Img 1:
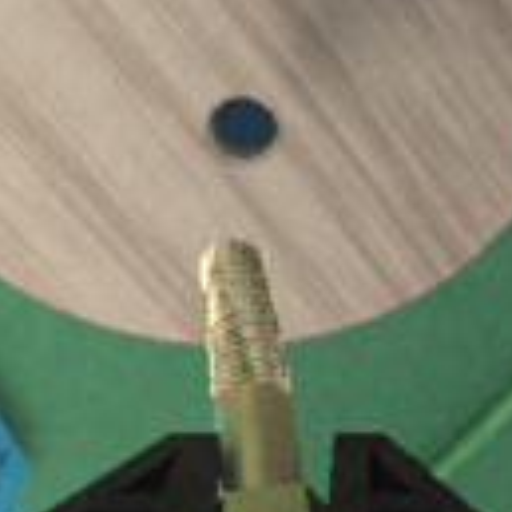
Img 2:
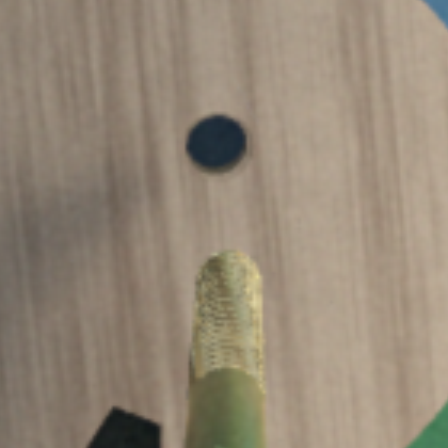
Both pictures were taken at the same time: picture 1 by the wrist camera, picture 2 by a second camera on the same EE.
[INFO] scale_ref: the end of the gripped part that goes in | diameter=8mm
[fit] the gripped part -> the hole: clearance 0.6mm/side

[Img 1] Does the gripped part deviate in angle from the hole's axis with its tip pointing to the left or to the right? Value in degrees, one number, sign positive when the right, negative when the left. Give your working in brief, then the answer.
Tip at [235, 265]
30 mm back along its center line: [256, 431]
If it were straight, that would be at [213, 431]
The difference has a component of 42.9 px to the right
At about 10.18 px/mm, that's 42.9 / 10.18 = 4.2 mm
Its back end leans asin(4.2 / 30) = 8° that way, so its tip points to the left
Answer: -8
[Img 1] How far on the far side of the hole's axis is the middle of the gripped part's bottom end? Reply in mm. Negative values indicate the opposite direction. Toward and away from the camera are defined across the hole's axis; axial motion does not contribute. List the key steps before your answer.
Img 1: tip at [235, 265], hole at [242, 131]
Img 2: tip at [228, 280], hole at [217, 147]
Let g be the gap along the axis, d the offset away from img 1's camera, and s the offset to the right in img 1
s ≈ 1.4 mm
In img 1 it looks 15.2 mm out along the axis: 0.48 g + 0.88 d - 0.01 s = 15.2
In img 2 it looks 15.0 mm out along the axis: 0.41 g - 0.57 d - 0.71 s = 15.0
Solving: g = 35.9 mm, d = -2.3 mm
Answer: -2.3
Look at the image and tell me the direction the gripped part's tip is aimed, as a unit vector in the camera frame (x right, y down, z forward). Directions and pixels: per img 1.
[-0.14, -0.57, 0.81]
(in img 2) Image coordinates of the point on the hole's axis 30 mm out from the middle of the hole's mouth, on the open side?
[242, 248]
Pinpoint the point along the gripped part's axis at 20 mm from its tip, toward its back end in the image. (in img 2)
[226, 368]
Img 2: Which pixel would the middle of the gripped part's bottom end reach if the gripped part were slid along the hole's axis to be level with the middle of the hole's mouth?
[201, 153]
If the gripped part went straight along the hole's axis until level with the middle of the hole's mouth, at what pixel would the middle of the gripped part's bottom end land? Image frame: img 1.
[255, 118]
